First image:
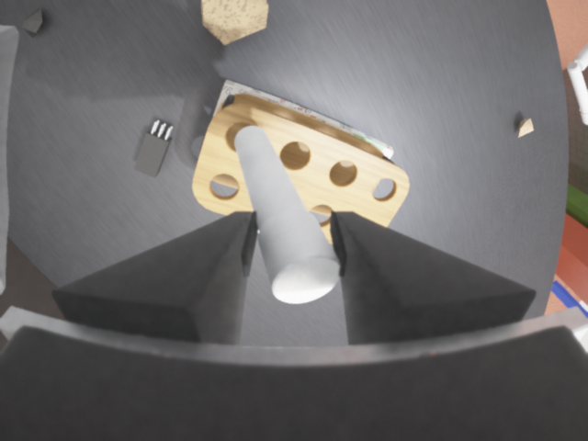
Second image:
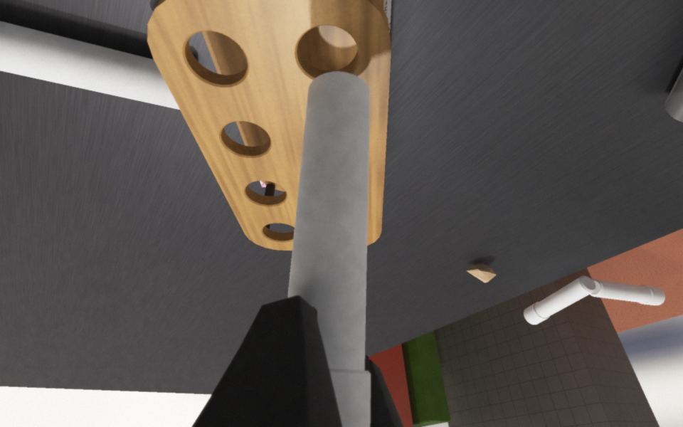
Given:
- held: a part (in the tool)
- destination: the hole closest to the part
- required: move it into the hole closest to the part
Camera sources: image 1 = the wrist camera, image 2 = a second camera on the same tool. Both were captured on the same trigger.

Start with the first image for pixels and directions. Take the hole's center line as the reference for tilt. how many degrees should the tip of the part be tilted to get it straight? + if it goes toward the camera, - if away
-5°
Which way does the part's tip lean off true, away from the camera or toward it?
Toward
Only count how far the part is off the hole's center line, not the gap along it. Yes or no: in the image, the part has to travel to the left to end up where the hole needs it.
Yes
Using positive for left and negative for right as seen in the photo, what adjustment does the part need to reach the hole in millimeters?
+4.7 mm
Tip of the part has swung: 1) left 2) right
1
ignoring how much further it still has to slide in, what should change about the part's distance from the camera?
make it farther
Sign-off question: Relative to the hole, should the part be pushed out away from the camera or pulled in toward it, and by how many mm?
Out away from the camera, 1.8 mm
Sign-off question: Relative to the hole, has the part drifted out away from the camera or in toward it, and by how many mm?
In toward the camera, 1.8 mm
